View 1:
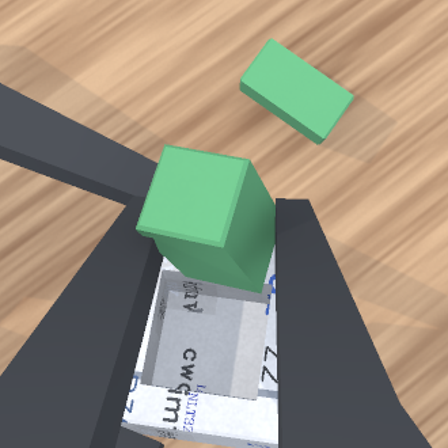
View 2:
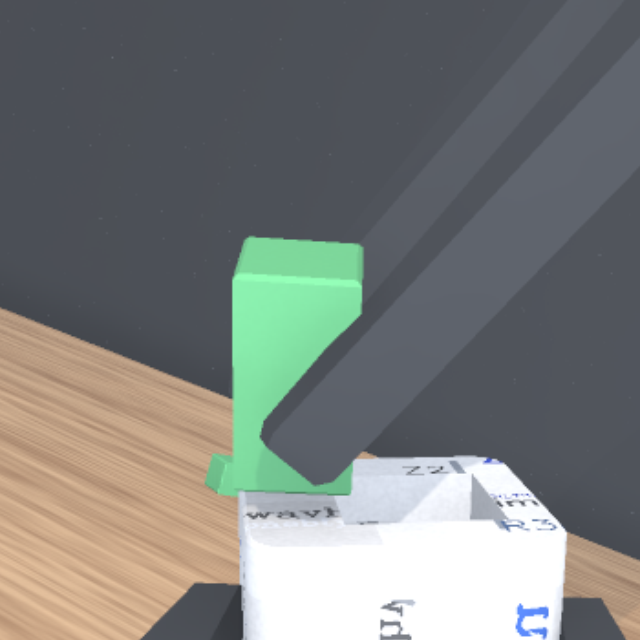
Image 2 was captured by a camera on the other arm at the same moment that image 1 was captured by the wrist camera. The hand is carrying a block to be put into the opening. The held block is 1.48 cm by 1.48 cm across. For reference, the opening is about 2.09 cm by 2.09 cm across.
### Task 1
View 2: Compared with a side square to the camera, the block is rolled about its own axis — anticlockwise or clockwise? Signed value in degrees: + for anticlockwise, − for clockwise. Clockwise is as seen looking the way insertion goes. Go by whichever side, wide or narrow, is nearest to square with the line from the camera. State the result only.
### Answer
-2
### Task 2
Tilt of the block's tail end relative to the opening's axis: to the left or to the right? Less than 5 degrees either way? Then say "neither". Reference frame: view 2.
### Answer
neither
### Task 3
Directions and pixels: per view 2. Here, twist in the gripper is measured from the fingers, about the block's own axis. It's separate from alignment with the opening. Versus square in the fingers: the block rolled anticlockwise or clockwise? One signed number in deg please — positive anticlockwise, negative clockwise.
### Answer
-15
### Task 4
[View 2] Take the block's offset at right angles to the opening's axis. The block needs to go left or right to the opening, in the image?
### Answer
Right
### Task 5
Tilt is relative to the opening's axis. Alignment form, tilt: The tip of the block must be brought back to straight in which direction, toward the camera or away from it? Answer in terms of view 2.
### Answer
The tip must be brought back 13° toward the camera.
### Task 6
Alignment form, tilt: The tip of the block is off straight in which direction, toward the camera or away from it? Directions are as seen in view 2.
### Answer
The tip is off straight by 13° away from the camera.
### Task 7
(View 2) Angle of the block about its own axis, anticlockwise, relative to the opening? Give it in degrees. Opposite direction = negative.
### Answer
-8
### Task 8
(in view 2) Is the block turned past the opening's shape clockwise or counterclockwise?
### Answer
clockwise
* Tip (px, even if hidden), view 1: [235, 247]
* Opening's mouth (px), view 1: [208, 333]
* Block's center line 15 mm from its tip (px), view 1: [214, 221]
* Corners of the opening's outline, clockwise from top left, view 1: [162, 269], [272, 284], [256, 400], [139, 384]
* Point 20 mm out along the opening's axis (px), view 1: [203, 309]
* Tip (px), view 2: [295, 467]
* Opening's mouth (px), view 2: [413, 497]
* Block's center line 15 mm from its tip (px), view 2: [298, 363]
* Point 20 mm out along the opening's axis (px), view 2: [417, 349]
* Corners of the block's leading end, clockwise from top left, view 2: [248, 441], [347, 446], [346, 495], [238, 491]
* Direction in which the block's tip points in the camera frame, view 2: [-0.09, 0.88, 0.47]
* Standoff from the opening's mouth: 3.7 mm
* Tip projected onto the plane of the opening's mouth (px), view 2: [295, 494]
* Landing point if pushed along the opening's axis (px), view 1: [235, 253]
